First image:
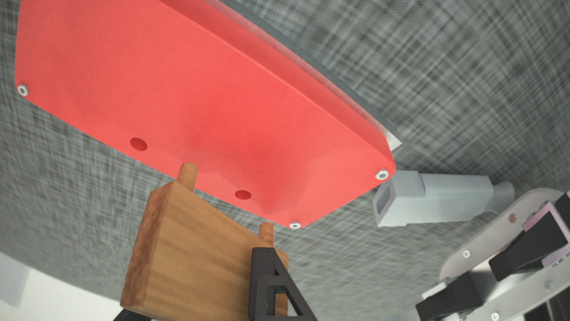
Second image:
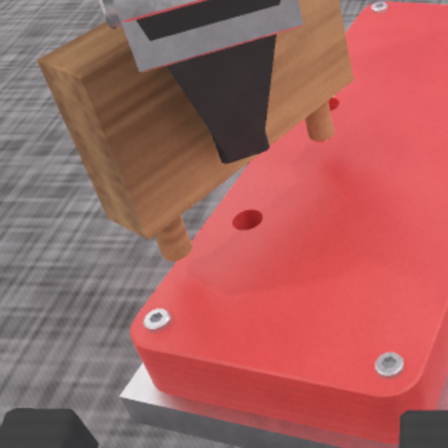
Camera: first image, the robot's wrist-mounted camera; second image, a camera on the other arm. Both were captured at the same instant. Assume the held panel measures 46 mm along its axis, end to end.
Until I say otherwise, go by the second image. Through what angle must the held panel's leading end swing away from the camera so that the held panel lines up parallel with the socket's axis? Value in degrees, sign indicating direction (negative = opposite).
0

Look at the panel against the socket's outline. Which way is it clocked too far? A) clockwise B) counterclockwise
A

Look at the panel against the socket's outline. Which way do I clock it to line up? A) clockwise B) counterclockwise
B

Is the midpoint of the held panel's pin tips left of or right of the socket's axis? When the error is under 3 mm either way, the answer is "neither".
left

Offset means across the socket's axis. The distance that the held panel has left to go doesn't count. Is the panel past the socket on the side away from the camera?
No

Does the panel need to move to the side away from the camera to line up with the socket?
Yes

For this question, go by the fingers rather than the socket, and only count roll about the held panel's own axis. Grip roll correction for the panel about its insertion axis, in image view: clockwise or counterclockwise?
clockwise

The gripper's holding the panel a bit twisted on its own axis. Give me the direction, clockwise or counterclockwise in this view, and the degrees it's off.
Counterclockwise, 31°
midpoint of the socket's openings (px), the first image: (192, 171)
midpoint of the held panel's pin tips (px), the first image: (232, 200)
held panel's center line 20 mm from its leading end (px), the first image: (225, 252)
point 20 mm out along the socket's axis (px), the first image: (179, 222)
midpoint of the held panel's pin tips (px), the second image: (255, 189)
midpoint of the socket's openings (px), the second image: (290, 157)
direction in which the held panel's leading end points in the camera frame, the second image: [0.11, 0.80, 0.60]
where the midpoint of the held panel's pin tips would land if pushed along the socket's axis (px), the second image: (260, 206)
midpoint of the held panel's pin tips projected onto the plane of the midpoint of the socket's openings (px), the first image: (234, 189)
